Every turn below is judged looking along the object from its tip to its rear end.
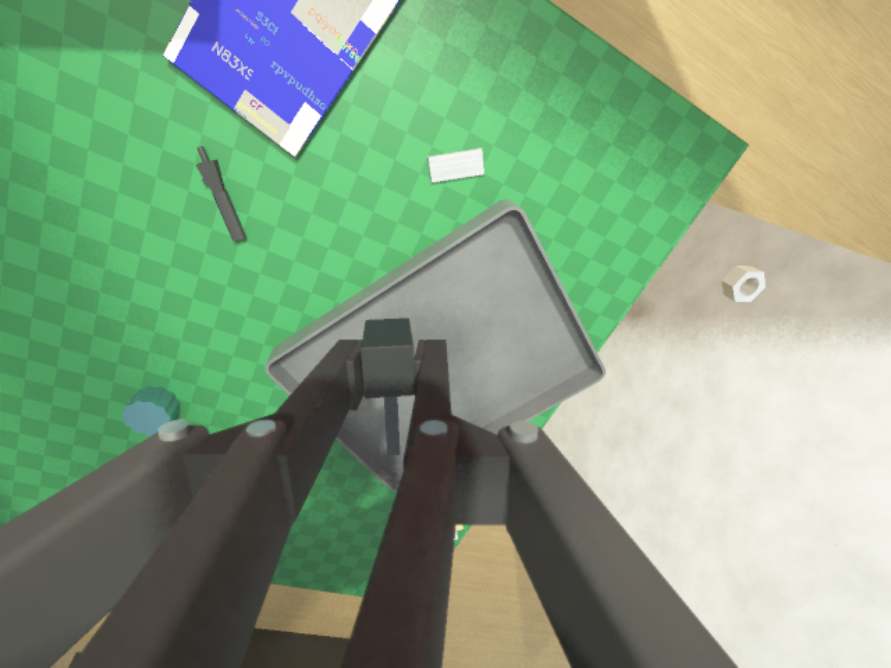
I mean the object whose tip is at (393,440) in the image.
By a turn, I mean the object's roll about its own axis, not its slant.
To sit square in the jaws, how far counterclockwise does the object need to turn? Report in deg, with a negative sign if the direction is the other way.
9
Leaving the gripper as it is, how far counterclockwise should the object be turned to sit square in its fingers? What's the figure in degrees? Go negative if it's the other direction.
9
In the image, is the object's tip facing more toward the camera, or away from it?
away
